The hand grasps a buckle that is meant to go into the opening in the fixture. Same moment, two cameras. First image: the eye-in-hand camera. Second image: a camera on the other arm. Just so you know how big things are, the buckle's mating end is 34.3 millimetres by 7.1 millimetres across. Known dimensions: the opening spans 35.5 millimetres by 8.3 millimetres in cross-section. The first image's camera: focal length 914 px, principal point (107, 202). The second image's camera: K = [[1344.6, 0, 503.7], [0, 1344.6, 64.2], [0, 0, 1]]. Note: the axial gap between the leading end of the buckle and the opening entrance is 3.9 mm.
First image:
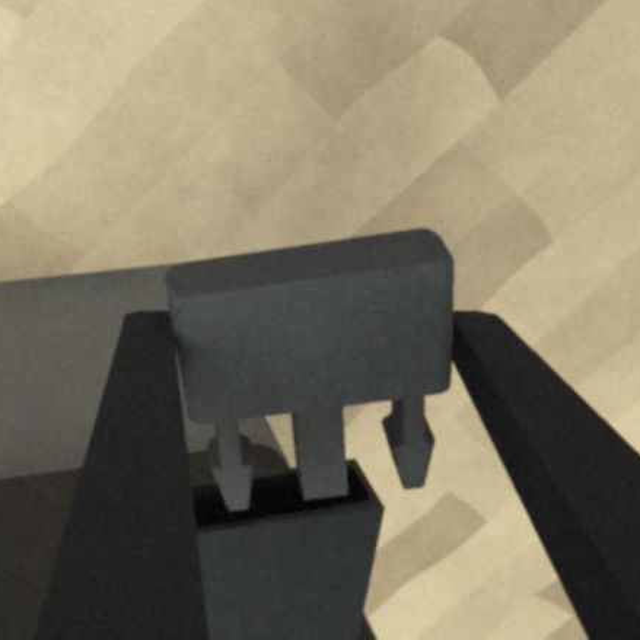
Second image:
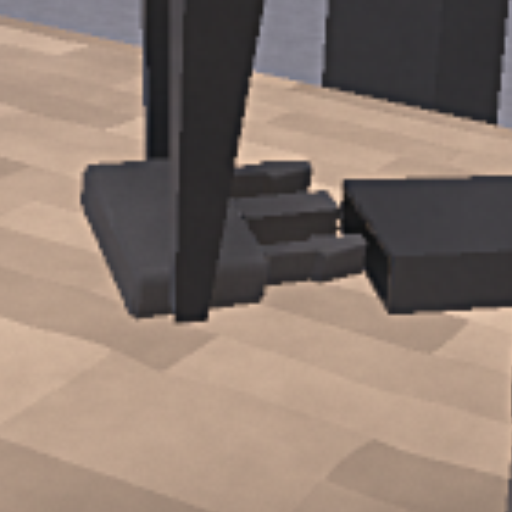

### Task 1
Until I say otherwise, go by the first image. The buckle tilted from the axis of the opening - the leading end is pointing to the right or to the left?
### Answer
right
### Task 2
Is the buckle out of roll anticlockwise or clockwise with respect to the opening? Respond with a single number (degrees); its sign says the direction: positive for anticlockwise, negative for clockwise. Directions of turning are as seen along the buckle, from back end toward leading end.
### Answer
-11
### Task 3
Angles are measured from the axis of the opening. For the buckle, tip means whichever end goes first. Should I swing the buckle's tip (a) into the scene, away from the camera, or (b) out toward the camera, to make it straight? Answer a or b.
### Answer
b
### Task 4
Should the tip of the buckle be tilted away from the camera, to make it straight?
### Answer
No
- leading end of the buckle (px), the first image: (321, 481)
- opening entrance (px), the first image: (260, 497)
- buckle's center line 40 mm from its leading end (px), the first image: (305, 282)
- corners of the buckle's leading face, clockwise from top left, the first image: (223, 476), (412, 453), (425, 487), (228, 511)
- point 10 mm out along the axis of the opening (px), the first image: (265, 451)
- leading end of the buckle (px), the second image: (332, 214)
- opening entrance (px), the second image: (363, 243)
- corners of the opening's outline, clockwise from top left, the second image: (343, 189), (389, 260), (386, 304), (340, 228)
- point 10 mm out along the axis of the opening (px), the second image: (311, 245)
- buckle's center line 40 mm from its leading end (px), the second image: (124, 236)
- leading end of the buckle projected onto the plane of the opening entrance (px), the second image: (352, 214)
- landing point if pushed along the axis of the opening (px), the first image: (318, 499)
